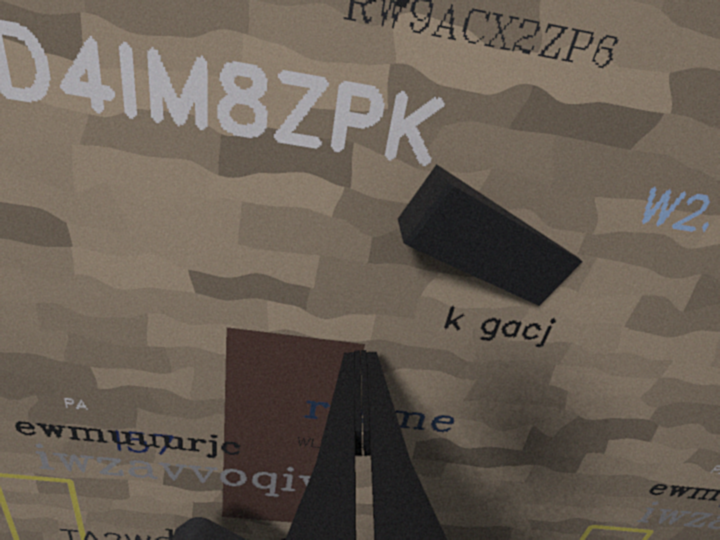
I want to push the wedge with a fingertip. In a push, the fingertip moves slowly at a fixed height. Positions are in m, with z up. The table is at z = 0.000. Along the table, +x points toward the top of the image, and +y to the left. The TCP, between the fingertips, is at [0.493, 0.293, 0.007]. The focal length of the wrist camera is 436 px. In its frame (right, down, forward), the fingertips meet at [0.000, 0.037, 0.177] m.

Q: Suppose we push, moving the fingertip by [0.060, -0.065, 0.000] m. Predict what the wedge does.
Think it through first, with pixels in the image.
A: The push goes from [360, 361] to [549, 223].
In the image, it goes mostly right.
The center of mass is at [478, 235].
The push's line passes below the center of mass.
Pushing right, below the center of mass, turns it counterclockwise.
Answer: It slides, and turns counterclockwise by about 55° (seen from above).

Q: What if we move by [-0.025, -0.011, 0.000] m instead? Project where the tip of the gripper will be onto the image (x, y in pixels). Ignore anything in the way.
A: [385, 406]

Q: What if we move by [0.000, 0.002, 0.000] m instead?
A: [355, 362]
